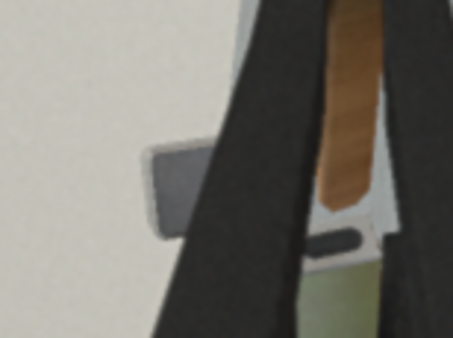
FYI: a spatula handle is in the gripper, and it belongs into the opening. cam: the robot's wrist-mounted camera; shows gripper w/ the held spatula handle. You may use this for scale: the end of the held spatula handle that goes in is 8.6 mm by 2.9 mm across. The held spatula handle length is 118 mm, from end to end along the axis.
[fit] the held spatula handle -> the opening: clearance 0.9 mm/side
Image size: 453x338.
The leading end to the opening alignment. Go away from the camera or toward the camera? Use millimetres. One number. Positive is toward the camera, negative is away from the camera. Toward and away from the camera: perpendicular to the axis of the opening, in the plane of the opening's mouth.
0.8
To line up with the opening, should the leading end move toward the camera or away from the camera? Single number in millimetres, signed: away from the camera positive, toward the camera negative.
-0.8
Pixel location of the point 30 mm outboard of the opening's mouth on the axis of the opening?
[332, 128]
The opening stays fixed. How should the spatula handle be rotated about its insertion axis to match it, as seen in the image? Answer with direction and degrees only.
clockwise 7 degrees
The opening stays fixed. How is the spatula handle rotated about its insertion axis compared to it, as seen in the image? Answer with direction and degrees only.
counterclockwise 7 degrees
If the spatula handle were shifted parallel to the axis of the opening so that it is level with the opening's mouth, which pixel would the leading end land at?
[343, 238]
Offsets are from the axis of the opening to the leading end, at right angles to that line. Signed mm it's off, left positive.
-1.7 mm
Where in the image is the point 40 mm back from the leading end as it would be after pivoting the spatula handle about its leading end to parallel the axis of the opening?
[345, 31]
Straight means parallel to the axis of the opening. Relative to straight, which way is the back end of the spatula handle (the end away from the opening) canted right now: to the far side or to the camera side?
Camera side
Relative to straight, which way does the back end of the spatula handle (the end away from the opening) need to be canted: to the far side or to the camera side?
Far side
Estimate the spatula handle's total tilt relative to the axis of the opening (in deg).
6 degrees
